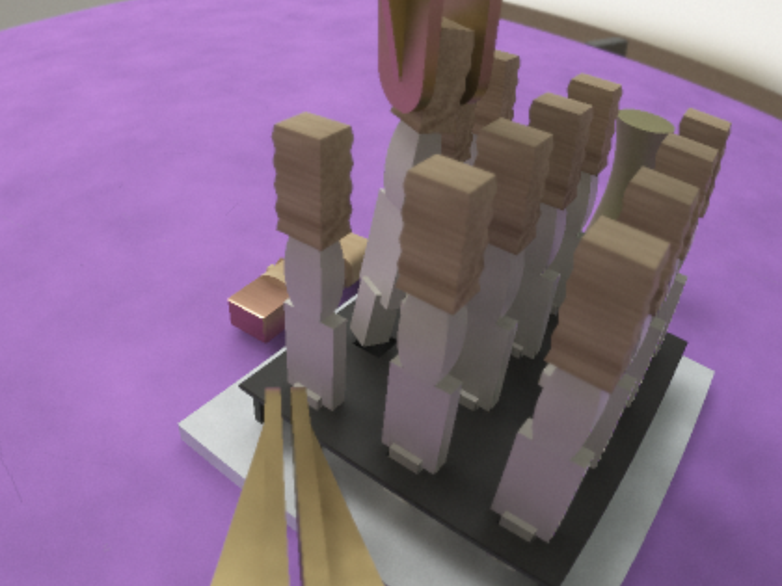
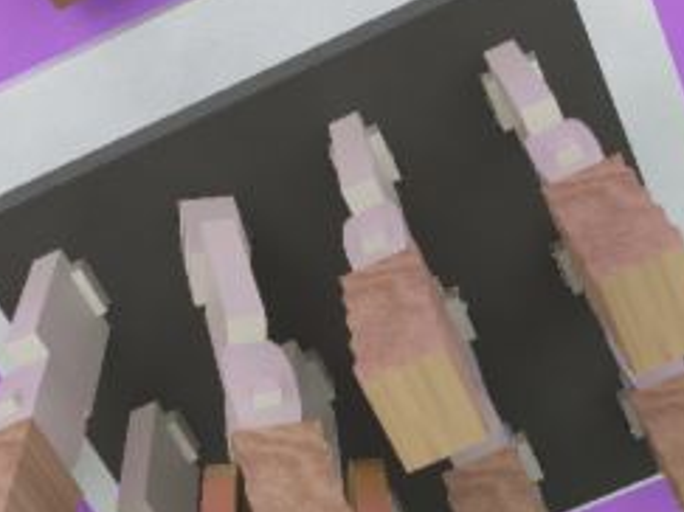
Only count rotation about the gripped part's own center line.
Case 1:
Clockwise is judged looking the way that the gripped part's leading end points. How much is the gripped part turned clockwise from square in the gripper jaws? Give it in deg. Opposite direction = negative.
0
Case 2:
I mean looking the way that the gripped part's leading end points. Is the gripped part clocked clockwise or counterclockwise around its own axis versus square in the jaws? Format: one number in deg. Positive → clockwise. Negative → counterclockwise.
0
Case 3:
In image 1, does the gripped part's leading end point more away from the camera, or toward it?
away
